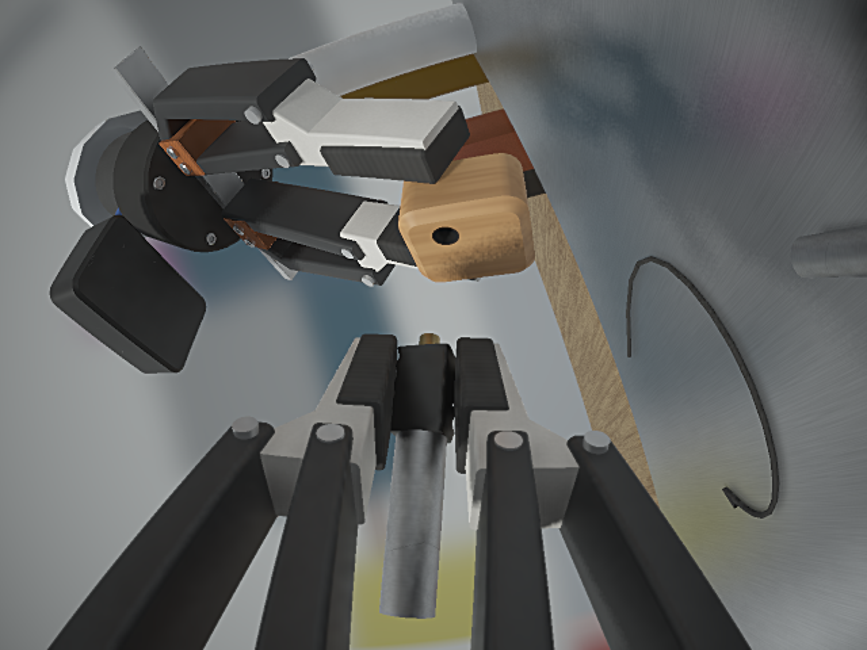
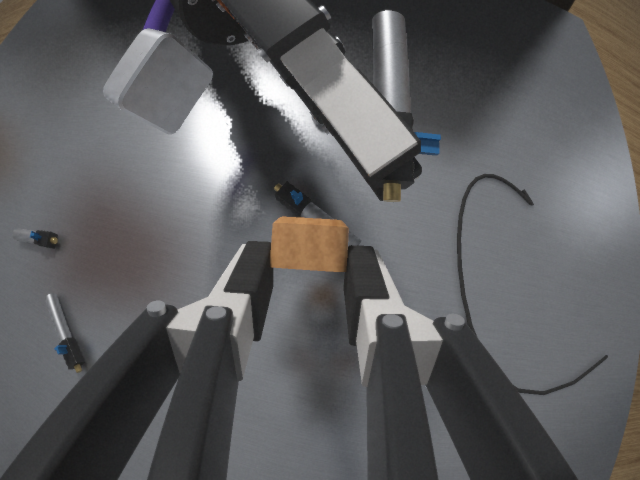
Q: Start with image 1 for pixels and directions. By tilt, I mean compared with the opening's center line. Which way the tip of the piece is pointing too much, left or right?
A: It points too much to the right.
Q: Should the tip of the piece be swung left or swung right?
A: It should be swung left.
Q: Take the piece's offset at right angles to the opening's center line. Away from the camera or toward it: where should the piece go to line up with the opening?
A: Toward it
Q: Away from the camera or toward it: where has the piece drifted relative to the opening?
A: Away from it
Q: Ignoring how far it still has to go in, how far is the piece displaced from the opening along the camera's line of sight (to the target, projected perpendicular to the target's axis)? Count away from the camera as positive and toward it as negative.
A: +32.0 mm
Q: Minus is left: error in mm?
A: -2.8 mm
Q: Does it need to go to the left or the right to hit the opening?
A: right
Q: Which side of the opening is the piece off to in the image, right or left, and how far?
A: Left, 2.8 mm
